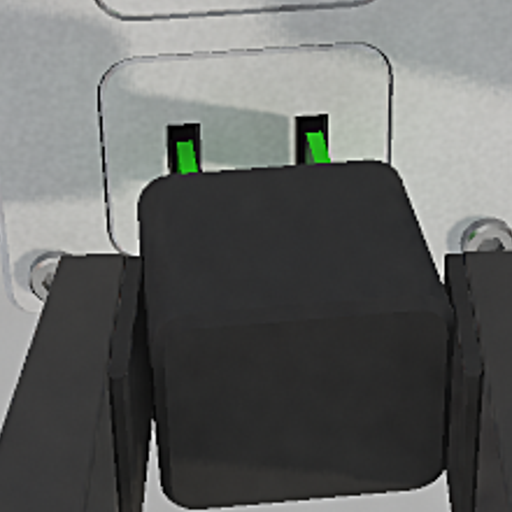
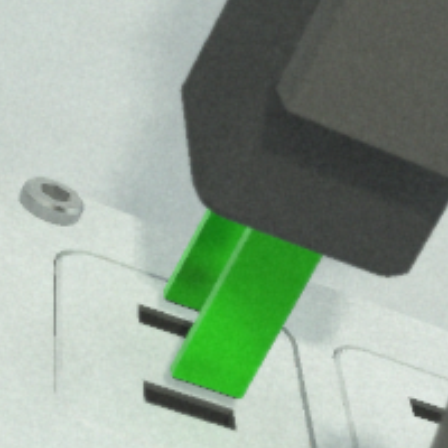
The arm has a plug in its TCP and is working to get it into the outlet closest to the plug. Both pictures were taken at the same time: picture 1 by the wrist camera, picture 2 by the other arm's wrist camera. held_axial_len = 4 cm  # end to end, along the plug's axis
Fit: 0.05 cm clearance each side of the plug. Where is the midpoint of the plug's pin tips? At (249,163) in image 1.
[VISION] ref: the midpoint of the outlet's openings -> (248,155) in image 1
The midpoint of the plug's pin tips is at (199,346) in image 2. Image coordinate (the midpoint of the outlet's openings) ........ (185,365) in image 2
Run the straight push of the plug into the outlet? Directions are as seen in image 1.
Yes. It's lined up and straight, so slide it straight in.
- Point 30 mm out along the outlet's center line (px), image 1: (286,325)
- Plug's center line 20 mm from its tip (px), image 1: (274,272)
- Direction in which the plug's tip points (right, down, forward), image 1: [-0.11, -0.50, 0.86]
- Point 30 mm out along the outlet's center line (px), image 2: (344,78)
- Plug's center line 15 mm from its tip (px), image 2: (277,205)
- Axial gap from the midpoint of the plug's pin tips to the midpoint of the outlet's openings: 2.1 mm
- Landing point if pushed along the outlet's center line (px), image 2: (189,366)
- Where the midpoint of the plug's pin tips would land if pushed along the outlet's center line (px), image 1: (247,153)
